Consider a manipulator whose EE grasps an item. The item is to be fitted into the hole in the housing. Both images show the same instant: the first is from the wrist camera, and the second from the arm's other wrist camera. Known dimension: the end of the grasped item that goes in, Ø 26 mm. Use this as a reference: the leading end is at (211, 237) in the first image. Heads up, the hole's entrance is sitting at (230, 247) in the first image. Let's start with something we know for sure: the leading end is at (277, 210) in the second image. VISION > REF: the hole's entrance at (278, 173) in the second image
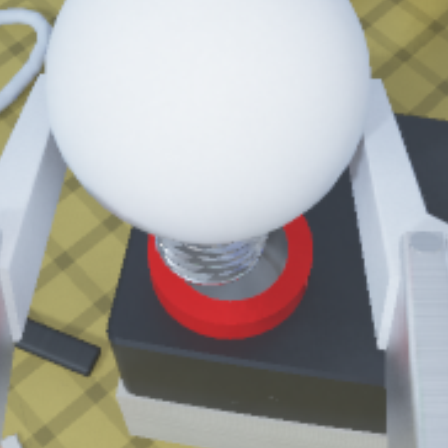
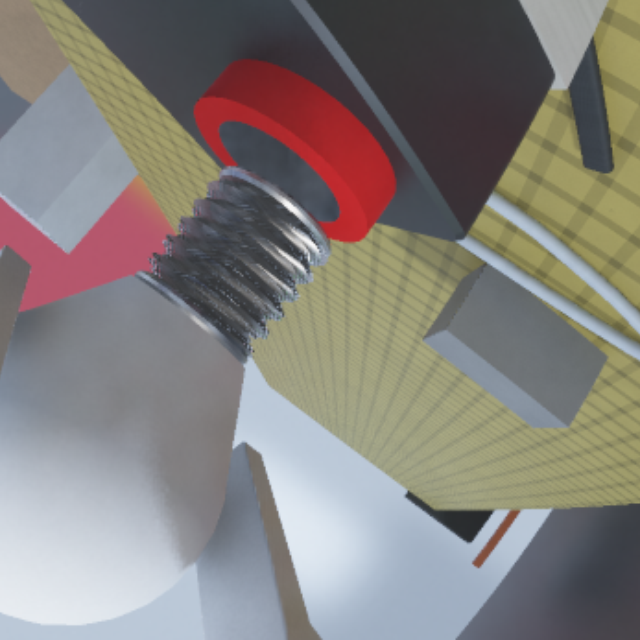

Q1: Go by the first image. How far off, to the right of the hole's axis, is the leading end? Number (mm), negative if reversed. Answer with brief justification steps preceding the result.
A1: Leading end at (211, 237), hole at (230, 247)
Gap along the axis ≈ 4.9 mm
Pushed straight in, it lands at (211, 246)
Its miss has a component of 19.1 px to the left
Scale that way ≈ 4.27 px/mm
Offset = 19.1 / 4.27 = 4.5 mm
So: -4.5
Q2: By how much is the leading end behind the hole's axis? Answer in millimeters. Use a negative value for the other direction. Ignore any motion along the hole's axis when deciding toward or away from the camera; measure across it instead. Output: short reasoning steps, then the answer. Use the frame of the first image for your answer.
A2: The first image: leading end at (211, 237), hole at (230, 247)
The second image: leading end at (277, 210), hole at (278, 173)
Let g be the gap along the axis, d the offset away from the first image's camera, and s the offset to the right in the first image
s ≈ -4.5 mm
In the first image it looks 2.3 mm out along the axis: 0.45 g + 0.89 d + 0.02 s = 2.3
In the second image it looks 5.2 mm out along the axis: 0.95 g + 0.3 d - 0.12 s = 5.2
Solving: g = 4.8 mm, d = 0.2 mm
So: 0.2
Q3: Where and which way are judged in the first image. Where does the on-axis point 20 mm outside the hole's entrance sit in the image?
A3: (231, 205)
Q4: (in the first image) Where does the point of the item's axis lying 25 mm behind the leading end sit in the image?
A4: (209, 181)
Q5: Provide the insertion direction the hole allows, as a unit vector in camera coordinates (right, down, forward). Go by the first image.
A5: [0.03, 0.55, 0.84]
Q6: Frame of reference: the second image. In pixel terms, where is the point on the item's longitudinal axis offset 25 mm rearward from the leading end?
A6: (190, 318)
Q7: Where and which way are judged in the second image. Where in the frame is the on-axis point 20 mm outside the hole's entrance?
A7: (209, 258)
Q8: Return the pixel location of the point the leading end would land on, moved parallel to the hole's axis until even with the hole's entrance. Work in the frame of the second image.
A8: (293, 189)
